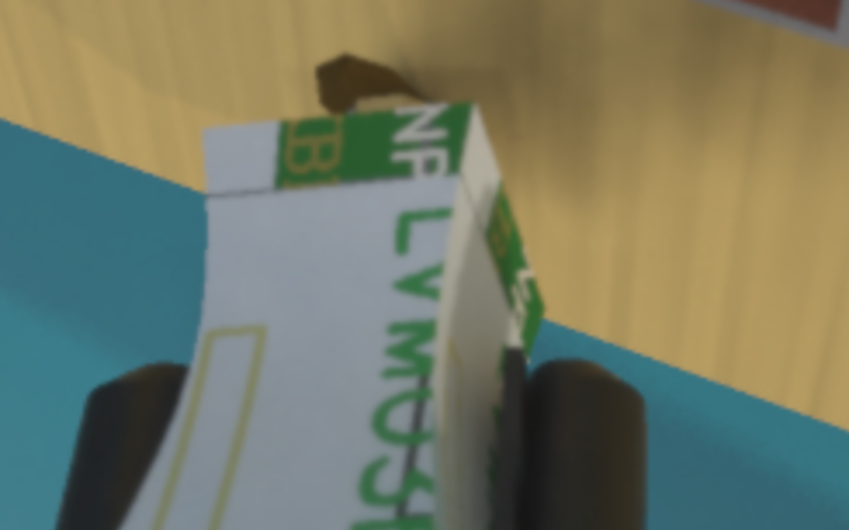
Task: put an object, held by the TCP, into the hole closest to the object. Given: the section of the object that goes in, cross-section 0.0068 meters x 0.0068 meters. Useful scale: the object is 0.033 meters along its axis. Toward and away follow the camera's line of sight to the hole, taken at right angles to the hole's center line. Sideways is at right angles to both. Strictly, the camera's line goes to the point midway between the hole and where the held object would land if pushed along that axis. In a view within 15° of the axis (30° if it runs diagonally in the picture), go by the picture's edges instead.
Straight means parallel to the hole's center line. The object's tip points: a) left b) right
a
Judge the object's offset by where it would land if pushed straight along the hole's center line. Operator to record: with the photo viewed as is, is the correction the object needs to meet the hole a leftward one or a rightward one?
Leftward
